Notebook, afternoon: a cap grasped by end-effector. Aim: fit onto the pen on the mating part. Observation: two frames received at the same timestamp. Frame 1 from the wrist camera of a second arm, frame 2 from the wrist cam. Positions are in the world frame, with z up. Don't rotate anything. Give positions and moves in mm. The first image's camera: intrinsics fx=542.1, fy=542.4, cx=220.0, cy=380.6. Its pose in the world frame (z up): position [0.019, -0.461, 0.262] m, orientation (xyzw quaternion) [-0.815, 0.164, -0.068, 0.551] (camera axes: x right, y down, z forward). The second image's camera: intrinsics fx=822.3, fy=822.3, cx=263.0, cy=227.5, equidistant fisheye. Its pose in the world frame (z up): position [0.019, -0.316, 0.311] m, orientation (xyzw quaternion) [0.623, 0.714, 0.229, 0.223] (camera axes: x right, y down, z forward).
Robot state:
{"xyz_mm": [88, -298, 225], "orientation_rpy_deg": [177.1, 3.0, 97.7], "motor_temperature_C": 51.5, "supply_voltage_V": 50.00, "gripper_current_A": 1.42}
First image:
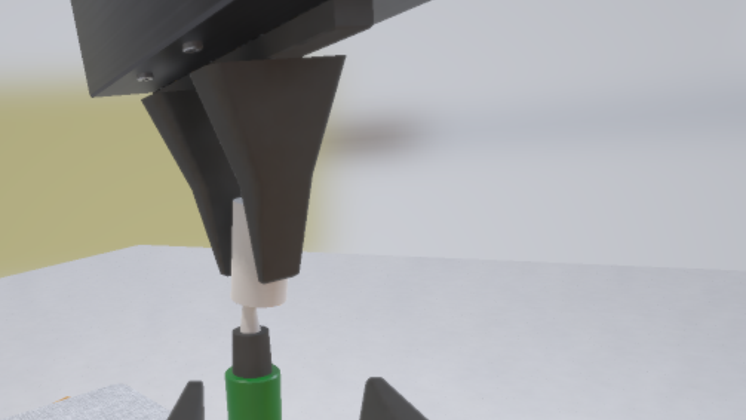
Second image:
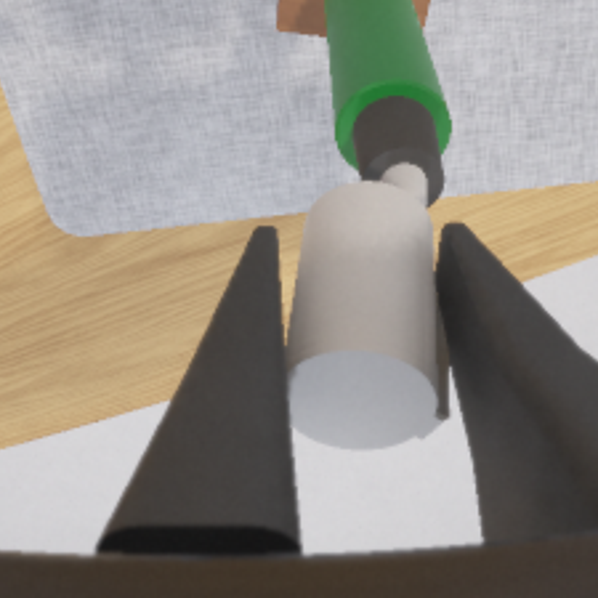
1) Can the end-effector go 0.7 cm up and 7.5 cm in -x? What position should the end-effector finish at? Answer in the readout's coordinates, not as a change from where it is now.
[13, -298, 232]

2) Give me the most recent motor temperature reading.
51.5 C
